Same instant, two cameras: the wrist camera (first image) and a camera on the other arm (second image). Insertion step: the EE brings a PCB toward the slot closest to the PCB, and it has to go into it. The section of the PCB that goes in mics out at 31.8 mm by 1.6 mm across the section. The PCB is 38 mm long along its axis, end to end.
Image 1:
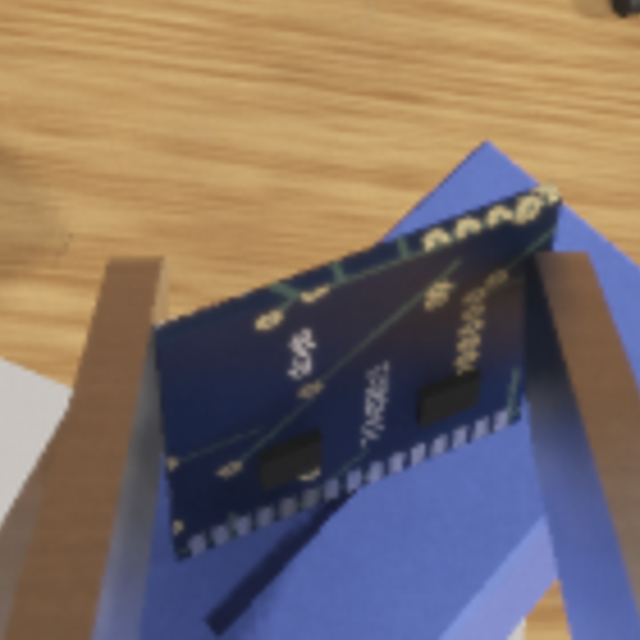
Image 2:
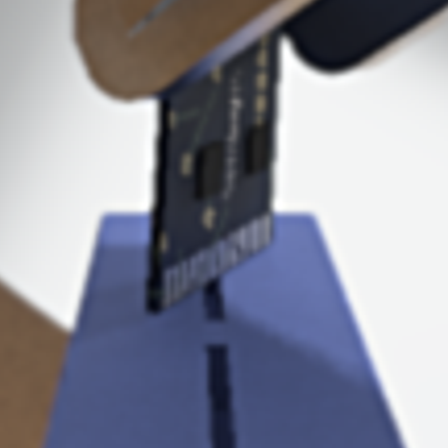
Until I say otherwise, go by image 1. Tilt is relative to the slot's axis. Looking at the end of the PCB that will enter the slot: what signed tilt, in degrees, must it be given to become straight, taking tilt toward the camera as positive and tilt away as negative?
3°
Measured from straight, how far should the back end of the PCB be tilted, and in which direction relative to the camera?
3°, away from the camera
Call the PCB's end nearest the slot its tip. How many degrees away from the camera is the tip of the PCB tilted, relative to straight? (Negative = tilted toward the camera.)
3°
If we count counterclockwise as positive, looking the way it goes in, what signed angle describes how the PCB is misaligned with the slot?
-24°
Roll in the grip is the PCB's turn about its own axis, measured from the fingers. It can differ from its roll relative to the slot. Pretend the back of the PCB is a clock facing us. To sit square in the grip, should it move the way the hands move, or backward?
It should move the way the hands move, 20°.
